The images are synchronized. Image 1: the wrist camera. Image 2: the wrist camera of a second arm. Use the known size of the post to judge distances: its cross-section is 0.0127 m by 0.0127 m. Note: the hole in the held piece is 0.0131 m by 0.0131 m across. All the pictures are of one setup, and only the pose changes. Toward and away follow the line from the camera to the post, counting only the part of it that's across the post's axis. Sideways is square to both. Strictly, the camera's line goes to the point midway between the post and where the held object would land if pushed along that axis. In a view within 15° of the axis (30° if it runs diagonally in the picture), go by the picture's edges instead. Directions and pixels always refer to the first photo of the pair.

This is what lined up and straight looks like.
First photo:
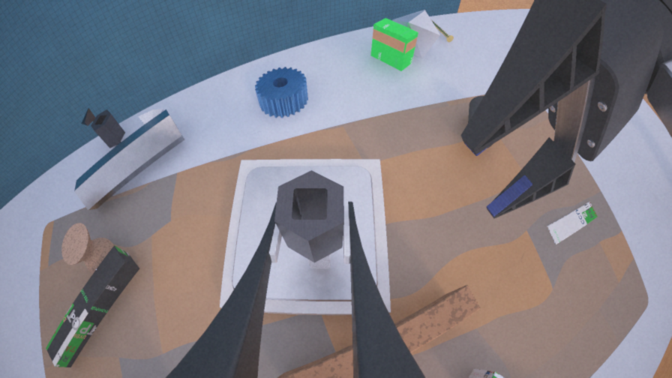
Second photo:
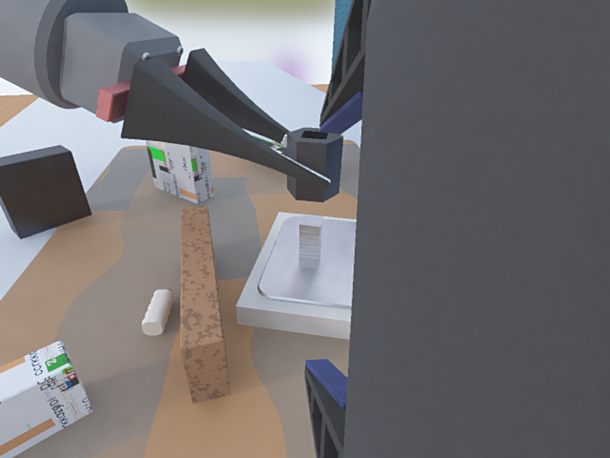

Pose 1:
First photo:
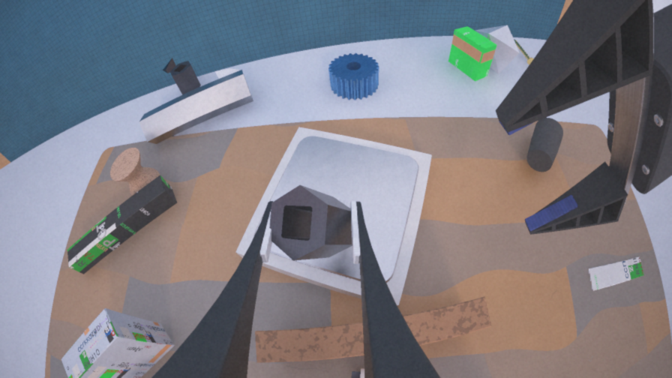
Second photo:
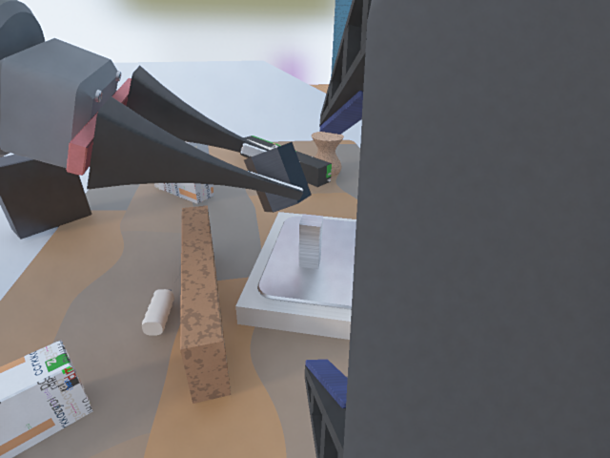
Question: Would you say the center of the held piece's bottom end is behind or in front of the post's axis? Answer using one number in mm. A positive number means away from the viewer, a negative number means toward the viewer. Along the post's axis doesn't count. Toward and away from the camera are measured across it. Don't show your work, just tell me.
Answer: -12.4
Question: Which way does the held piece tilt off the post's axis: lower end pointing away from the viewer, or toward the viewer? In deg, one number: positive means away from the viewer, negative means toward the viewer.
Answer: 16
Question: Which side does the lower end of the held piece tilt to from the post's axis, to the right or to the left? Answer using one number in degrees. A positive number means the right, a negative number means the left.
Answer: 22

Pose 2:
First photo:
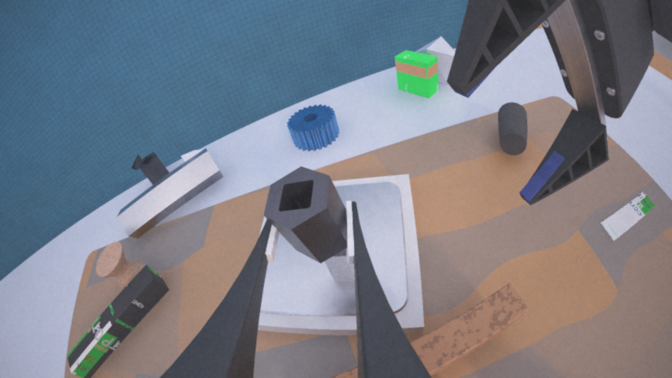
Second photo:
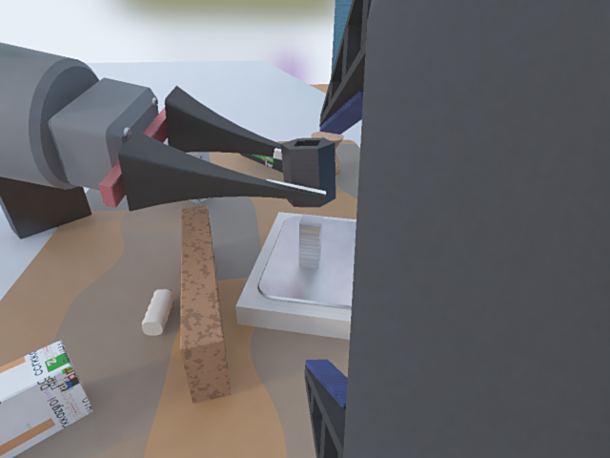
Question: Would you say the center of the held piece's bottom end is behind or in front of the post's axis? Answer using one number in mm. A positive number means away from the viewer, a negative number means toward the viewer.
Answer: -0.3
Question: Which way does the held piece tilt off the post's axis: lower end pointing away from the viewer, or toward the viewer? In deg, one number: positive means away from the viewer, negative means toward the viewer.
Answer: 3
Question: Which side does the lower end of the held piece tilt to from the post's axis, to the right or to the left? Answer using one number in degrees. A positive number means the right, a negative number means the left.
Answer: 6

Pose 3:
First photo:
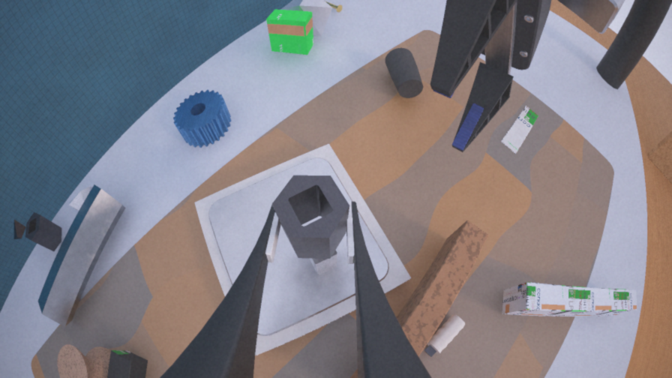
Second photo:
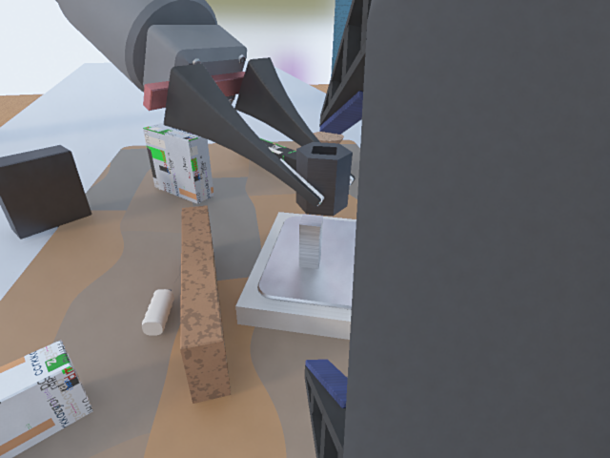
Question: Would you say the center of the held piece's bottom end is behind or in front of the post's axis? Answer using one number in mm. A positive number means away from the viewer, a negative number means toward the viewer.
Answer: 5.1
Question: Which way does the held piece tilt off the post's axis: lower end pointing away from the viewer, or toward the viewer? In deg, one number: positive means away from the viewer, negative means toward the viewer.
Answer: 0
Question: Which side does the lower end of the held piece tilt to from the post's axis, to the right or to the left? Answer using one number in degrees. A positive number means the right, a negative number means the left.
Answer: 0

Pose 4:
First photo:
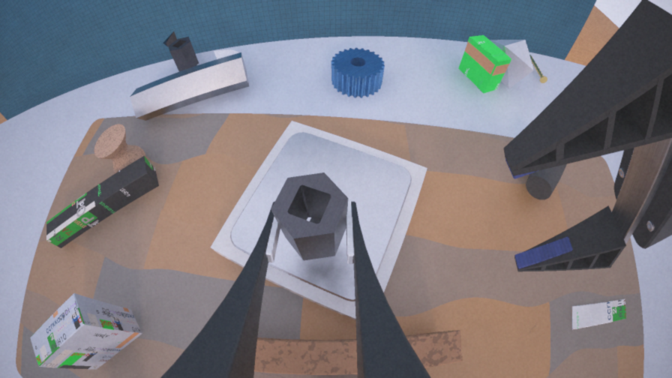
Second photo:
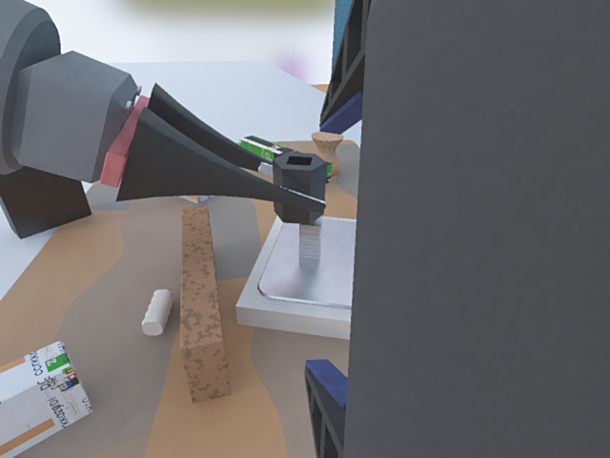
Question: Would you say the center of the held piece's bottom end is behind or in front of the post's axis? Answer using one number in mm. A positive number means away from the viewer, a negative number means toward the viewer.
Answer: -6.4
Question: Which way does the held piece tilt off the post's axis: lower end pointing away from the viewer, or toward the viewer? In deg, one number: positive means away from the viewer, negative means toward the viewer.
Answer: 0
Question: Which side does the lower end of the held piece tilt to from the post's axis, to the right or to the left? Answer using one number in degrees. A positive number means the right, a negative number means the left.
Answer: 0
